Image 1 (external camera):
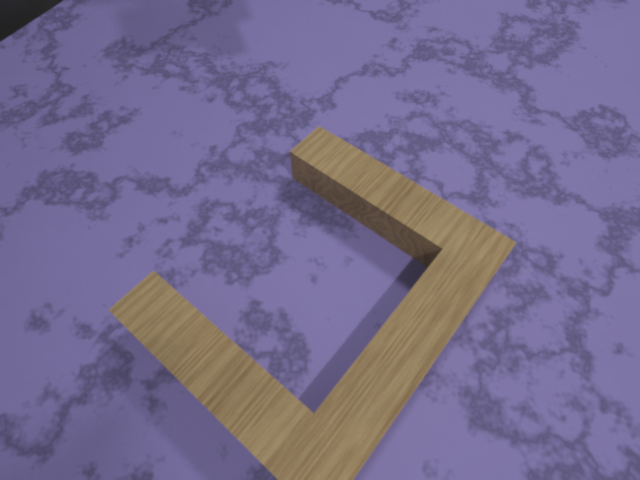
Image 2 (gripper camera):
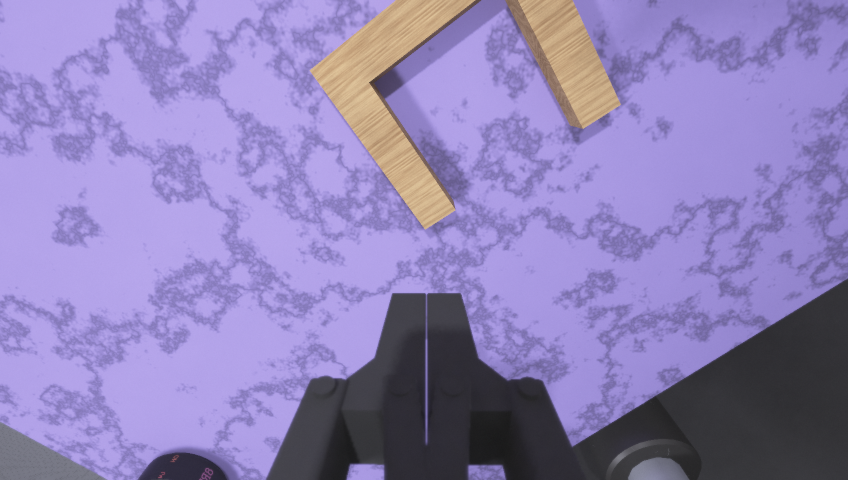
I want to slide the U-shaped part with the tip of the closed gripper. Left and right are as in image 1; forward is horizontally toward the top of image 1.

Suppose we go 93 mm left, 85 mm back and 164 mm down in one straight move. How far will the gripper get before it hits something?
About 195 mm
